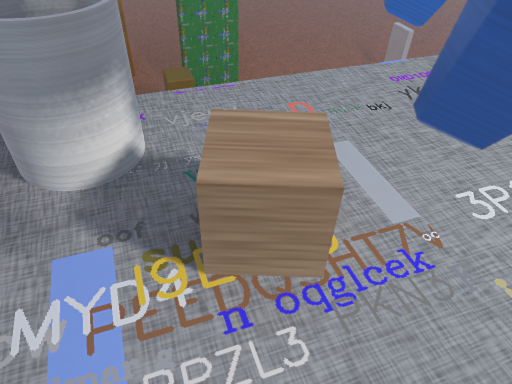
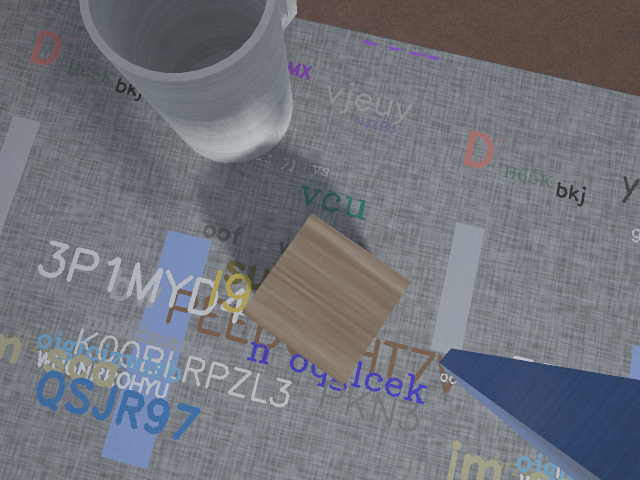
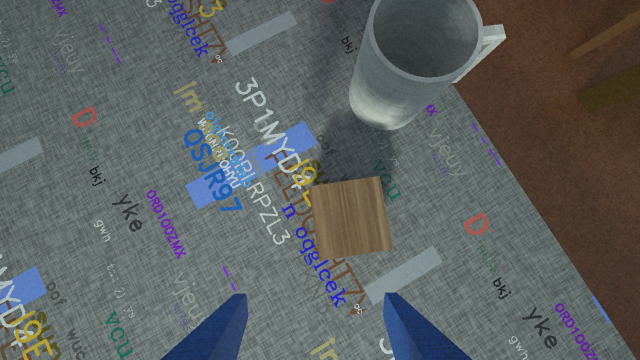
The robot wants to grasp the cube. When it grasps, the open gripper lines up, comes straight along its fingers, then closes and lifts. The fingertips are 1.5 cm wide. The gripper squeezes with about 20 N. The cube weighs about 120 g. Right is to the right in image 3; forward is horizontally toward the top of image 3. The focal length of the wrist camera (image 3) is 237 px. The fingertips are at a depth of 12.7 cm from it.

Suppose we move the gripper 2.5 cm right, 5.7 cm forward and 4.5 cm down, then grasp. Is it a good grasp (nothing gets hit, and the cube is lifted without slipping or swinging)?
No.

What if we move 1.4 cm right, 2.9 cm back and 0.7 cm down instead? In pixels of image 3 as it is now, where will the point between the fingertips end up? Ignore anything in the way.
(340, 354)

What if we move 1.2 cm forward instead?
(315, 281)
